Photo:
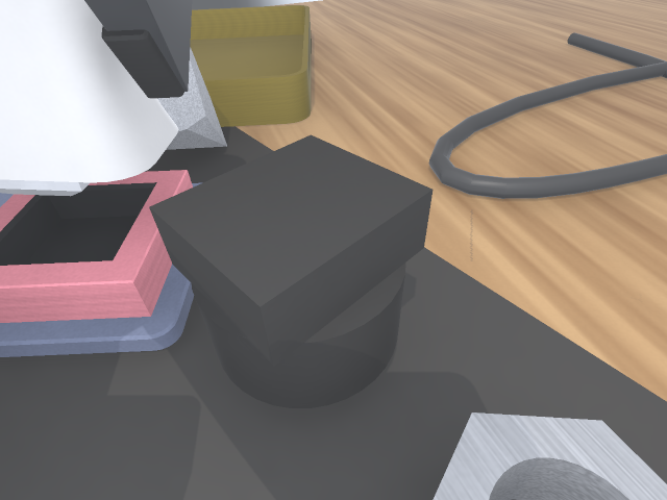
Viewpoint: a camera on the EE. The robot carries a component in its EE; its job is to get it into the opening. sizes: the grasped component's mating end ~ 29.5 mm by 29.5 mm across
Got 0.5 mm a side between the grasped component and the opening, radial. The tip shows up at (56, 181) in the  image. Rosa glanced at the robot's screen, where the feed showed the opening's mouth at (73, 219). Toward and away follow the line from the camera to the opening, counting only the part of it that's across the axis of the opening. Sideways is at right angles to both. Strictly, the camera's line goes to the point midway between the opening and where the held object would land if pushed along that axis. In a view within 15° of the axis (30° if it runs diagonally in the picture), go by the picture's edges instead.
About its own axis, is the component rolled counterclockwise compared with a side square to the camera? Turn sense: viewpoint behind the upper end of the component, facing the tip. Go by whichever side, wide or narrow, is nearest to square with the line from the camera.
No
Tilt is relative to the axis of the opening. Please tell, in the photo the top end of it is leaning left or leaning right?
right
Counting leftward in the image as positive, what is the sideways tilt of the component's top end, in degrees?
-6°
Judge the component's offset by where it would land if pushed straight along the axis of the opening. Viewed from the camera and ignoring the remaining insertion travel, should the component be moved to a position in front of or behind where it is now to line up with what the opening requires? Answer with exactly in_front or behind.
in_front
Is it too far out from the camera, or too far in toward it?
Too far out from the camera, 6 mm.
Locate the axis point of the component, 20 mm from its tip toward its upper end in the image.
(23, 100)
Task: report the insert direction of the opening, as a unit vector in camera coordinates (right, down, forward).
[0.03, 0.75, 0.66]
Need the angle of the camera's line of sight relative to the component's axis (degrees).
65°
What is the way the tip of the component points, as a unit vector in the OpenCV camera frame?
[-0.06, 0.79, 0.61]
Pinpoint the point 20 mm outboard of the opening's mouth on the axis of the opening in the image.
(30, 146)
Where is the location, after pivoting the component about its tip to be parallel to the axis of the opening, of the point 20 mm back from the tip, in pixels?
(11, 102)
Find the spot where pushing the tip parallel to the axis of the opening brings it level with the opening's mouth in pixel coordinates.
(71, 207)
